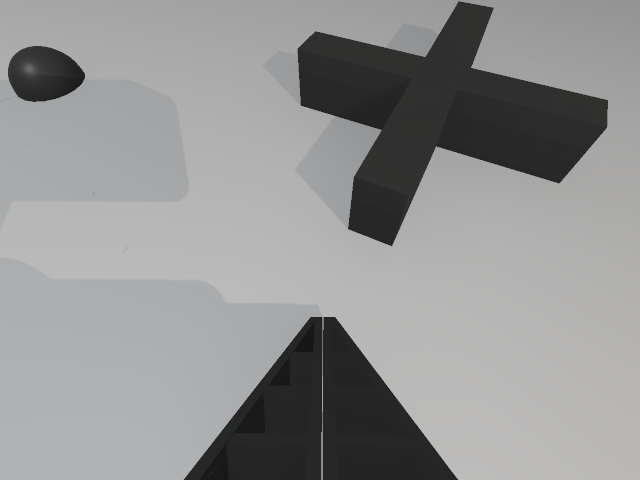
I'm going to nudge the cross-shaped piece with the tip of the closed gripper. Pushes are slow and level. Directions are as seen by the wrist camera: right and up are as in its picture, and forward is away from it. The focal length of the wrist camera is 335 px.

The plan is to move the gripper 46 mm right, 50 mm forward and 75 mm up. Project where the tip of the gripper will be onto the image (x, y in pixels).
(419, 142)

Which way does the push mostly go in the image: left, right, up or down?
up

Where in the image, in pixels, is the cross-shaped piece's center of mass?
(430, 103)

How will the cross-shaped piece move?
It slides along with almost no turn.

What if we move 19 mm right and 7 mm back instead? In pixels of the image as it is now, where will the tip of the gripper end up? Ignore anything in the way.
(384, 336)

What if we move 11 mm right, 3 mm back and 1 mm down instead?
(357, 334)

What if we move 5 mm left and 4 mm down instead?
(306, 343)

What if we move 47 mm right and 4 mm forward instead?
(465, 327)
